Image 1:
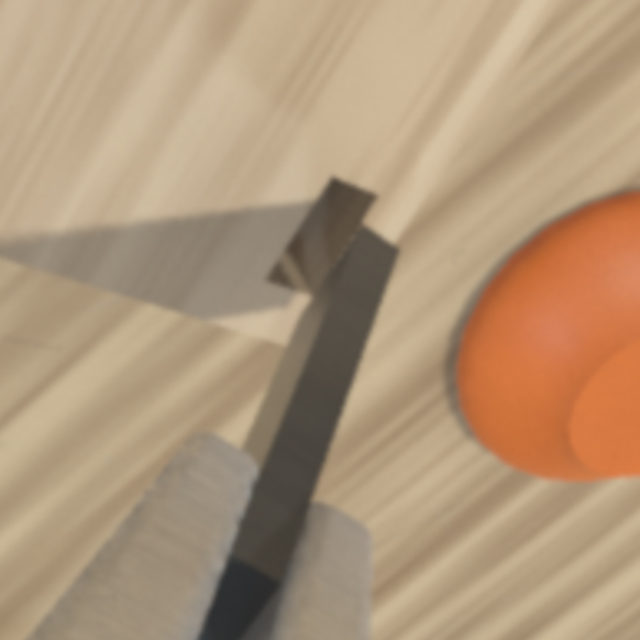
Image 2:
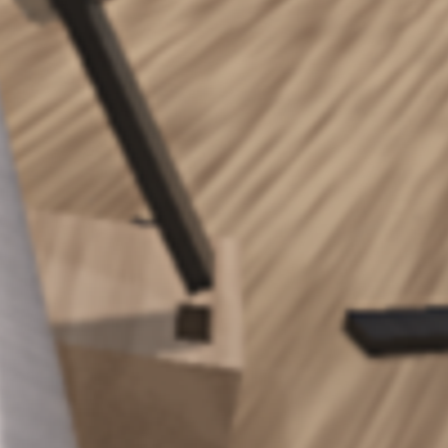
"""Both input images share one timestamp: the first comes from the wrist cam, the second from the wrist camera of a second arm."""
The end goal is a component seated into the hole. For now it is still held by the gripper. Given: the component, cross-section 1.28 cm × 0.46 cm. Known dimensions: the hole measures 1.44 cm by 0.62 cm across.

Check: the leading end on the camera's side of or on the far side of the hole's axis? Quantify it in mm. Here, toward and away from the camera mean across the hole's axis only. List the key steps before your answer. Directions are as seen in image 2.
Image 2: leading end at (202, 275), hole at (194, 322)
Image 1: leading end at (349, 282), hole at (321, 238)
Let g be the gap along the axis, d the offset away from image 2's camera, and s the offset to the right in image 2
s ≈ -0.1 mm
In image 2 it looks 7.9 mm out along the axis: 0.9 g + 0.44 d = 7.9
In image 1 it looks 0.6 mm across the axis (right is positive): 0.83 d + 0.56 s = 0.6
Solving: g = 8.4 mm, d = 0.8 mm
Final answer: far side, 0.8 mm
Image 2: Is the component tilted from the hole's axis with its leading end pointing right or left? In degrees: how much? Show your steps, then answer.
Leading end at (202, 275)
30 mm back along its center line: (130, 117)
If it were straight, that would be at (231, 104)
The difference has a component of 97.5 px left
At about 6.33 px/mm, that's 97.5 / 6.33 = 15.4 mm
Its back end leans asin(15.4 / 30) = 31° that way, so its leading end points right
Final answer: right, 31°
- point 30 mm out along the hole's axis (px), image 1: (416, 426)
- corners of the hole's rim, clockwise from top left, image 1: (331, 175), (379, 195), (312, 296), (264, 280)
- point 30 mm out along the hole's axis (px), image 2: (223, 155)
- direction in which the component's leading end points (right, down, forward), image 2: [0.41, 0.88, 0.22]
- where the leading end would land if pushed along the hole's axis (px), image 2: (194, 320)
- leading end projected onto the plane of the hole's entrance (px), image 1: (324, 233)
